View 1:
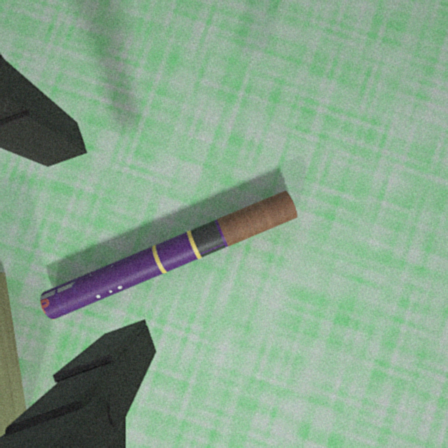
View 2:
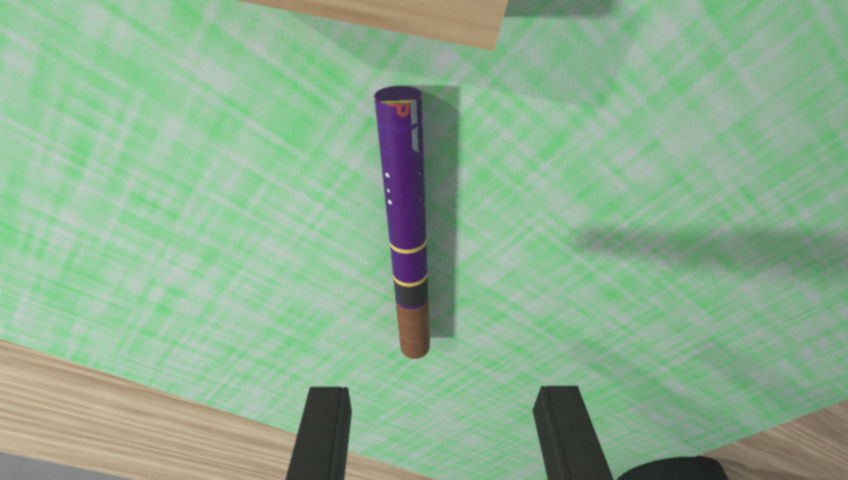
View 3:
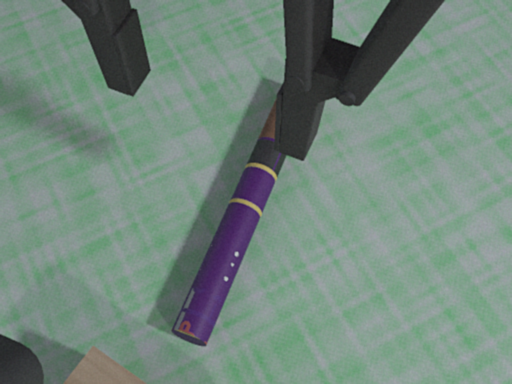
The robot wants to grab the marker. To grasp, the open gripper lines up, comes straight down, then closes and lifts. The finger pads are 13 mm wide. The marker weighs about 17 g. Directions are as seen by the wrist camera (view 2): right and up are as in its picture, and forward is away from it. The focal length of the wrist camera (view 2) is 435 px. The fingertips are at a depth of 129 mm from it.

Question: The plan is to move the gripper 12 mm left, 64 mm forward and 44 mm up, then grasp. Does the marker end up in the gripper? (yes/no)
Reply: yes

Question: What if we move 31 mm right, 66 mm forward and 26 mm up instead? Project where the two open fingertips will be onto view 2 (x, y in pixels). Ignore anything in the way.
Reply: [445, 287] and [567, 287]

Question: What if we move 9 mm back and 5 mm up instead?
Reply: [345, 392] and [543, 391]

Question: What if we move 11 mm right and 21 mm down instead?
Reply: [386, 470] and [571, 468]

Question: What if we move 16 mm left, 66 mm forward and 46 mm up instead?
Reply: [339, 241] and [462, 241]
